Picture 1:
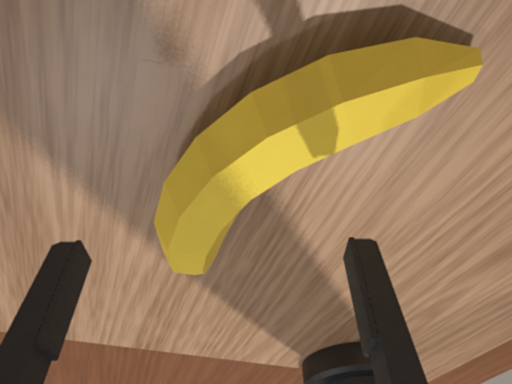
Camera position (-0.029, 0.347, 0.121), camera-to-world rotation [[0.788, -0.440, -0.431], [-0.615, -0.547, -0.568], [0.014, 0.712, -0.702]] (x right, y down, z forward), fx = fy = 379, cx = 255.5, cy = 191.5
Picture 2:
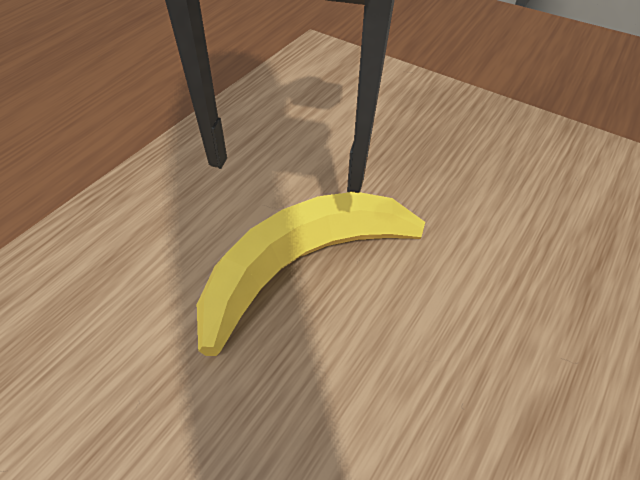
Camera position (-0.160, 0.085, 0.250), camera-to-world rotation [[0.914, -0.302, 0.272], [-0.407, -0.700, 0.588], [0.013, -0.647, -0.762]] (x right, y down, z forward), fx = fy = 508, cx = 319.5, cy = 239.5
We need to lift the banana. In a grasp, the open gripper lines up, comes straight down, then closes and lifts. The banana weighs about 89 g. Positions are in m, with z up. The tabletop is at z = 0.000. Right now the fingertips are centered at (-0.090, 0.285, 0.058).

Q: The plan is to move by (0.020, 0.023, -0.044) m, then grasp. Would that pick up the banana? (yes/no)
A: no

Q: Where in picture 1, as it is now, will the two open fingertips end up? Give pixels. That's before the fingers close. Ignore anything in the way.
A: (104, 68) and (342, 67)

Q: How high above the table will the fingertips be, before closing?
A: 0.013 m

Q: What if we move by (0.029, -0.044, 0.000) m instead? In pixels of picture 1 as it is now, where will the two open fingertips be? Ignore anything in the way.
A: (264, 280) and (494, 277)

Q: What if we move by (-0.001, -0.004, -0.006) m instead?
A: (103, 238) and (345, 236)

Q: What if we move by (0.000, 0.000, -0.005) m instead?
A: (92, 235) and (342, 232)

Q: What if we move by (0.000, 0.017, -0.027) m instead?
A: (65, 151) and (302, 149)
